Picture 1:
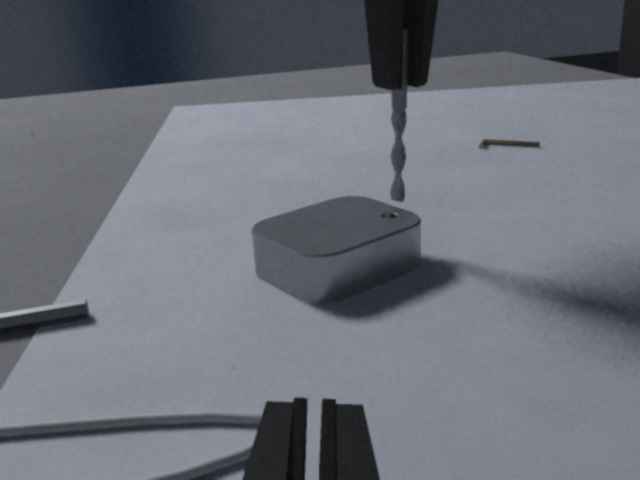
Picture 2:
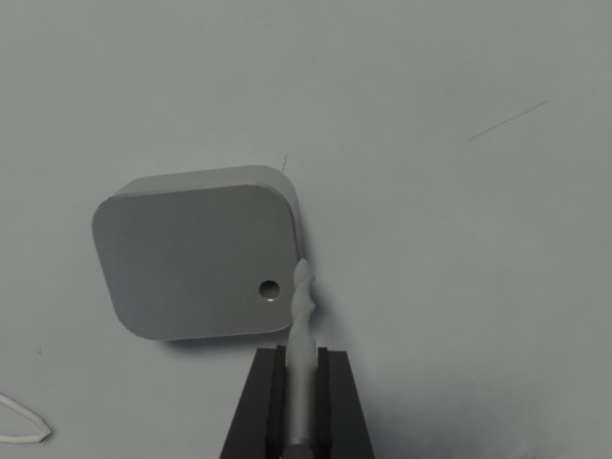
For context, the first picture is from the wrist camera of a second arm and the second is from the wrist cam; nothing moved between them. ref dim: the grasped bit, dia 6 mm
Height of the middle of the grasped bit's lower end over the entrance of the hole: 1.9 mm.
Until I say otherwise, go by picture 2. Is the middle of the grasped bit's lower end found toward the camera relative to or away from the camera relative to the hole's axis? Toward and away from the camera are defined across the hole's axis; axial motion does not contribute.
Toward

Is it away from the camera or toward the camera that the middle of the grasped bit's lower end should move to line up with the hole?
Away

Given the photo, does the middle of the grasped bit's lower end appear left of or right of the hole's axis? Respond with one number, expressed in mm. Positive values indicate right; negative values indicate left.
8.8

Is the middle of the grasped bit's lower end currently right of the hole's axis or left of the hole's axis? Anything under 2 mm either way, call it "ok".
Right

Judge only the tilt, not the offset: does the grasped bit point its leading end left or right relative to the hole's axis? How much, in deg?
1 deg left
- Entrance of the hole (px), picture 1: (389, 215)
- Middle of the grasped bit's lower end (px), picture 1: (397, 200)
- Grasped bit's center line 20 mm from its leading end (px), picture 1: (398, 151)
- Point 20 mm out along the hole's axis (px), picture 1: (388, 165)
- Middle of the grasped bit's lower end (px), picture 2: (305, 267)
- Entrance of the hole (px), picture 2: (269, 290)
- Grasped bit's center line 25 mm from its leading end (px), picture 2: (303, 315)
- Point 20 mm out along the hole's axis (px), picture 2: (261, 328)
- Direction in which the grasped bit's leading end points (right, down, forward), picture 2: [0.01, -0.38, 0.93]
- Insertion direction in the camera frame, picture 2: [0.04, -0.37, 0.93]
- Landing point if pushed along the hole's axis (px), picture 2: (305, 264)
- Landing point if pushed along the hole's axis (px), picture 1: (397, 204)
